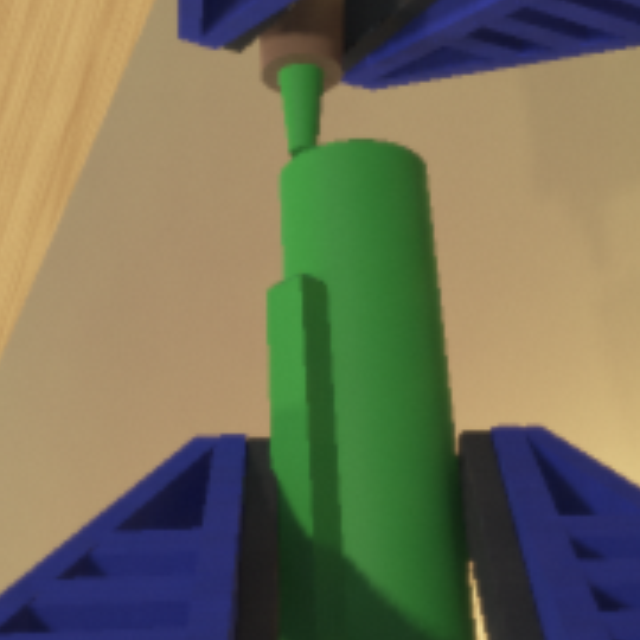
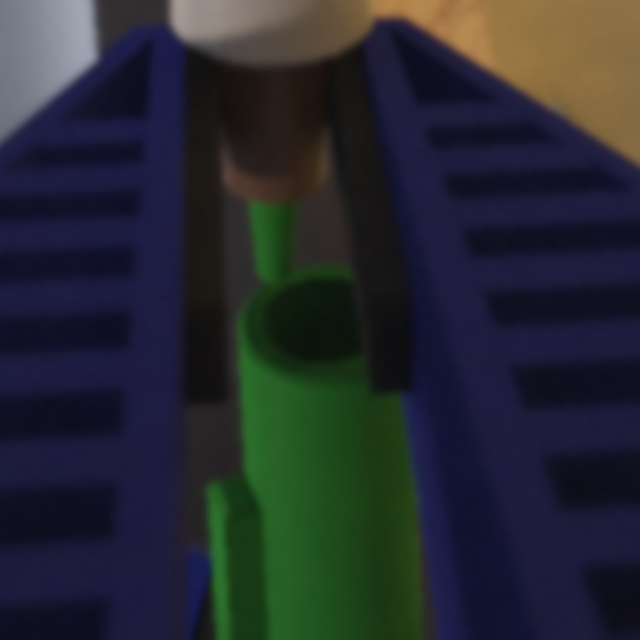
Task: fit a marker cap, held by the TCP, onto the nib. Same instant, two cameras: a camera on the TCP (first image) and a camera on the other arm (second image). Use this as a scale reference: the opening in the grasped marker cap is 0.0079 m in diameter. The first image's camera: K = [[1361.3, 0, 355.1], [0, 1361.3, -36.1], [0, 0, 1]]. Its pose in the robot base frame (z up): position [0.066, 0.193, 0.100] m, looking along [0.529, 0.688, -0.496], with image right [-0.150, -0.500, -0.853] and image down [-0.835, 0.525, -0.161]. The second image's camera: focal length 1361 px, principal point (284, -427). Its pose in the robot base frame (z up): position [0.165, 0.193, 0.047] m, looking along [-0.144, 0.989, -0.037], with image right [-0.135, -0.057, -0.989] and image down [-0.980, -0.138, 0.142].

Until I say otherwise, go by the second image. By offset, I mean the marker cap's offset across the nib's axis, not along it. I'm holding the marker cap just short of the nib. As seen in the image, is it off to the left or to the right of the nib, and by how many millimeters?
To the right, 3.1 mm
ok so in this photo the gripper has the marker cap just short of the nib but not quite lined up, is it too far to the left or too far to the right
too far to the right
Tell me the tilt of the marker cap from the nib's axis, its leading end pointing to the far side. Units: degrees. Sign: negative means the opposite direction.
0
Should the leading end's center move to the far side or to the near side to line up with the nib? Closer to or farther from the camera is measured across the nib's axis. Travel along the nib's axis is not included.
far side
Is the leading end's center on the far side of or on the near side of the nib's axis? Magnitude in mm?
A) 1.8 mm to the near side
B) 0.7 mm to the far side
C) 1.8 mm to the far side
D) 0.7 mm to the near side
A
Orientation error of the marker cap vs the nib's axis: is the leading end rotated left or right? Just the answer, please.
left
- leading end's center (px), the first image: (352, 171)
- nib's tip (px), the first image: (303, 153)
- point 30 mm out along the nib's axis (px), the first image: (311, 588)
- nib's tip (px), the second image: (275, 272)
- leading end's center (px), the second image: (324, 317)
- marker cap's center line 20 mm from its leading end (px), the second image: (336, 598)
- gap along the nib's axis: 1.8 mm
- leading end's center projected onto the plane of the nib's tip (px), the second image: (324, 291)
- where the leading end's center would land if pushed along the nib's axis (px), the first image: (351, 149)
